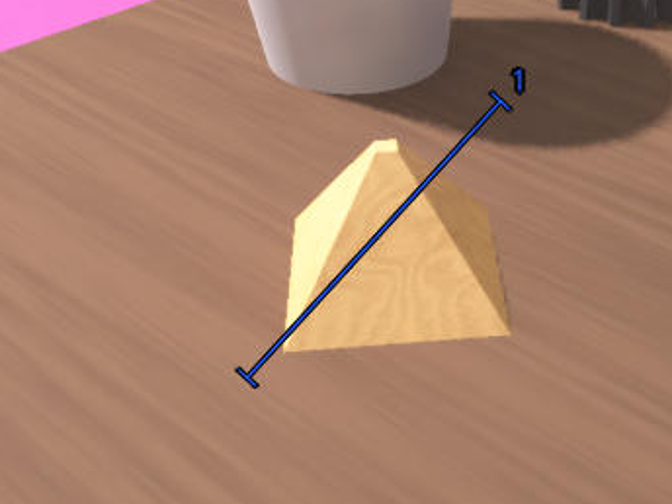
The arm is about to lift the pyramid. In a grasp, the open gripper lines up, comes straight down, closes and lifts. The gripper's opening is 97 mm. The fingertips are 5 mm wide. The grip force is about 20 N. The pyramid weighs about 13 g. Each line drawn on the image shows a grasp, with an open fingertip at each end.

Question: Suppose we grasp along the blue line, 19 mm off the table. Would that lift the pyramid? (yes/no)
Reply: no
